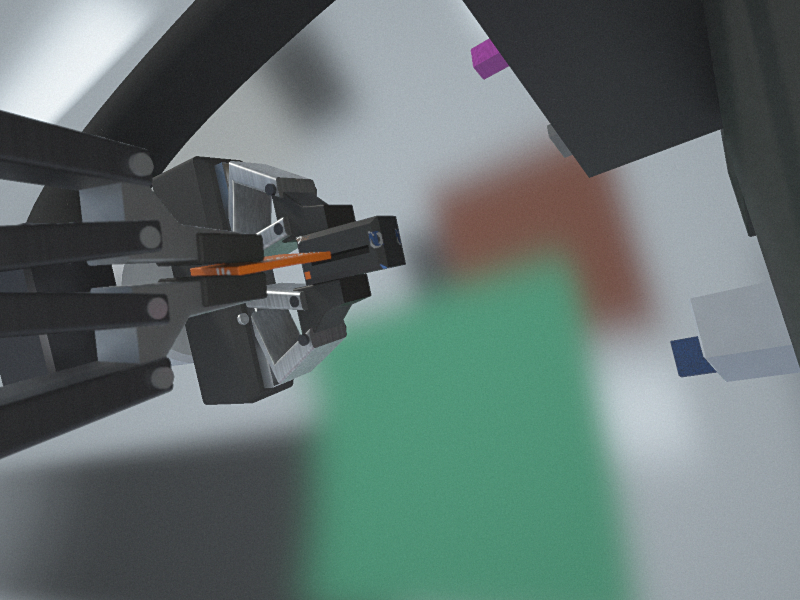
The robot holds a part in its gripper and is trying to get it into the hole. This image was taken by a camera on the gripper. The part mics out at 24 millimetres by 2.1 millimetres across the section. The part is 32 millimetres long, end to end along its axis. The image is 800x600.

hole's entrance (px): (339, 255)
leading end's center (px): (305, 256)
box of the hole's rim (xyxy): [310, 244, 369, 266]
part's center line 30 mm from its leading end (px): (219, 270)
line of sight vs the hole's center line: 33 degrees
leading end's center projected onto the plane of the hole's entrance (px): (337, 252)
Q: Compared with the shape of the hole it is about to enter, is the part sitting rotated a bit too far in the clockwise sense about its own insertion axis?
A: Yes
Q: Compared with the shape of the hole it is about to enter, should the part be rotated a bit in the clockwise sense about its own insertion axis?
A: No
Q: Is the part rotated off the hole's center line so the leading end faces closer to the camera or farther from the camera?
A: closer
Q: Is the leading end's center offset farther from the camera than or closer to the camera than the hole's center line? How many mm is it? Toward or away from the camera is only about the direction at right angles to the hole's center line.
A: farther, 0.7 mm
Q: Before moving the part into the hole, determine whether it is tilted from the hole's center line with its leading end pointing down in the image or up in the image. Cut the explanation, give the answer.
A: up
